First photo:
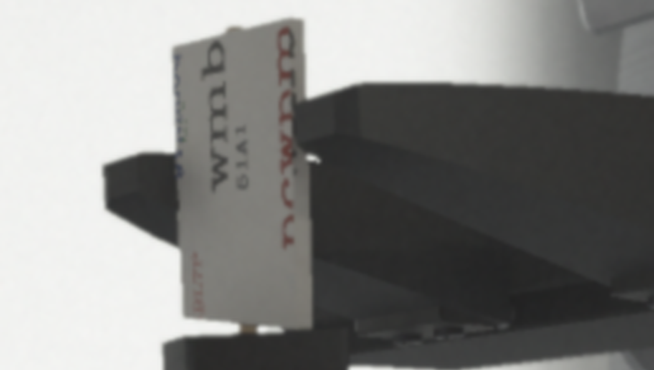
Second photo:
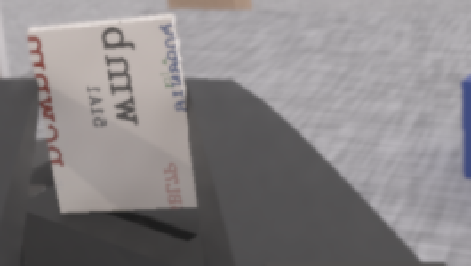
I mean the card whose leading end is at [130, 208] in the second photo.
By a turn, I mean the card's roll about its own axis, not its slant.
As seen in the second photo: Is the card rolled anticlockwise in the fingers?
no
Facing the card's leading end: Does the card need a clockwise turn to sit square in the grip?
yes
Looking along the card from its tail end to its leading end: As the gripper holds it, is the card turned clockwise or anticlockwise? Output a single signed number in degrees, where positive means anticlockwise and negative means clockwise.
-15
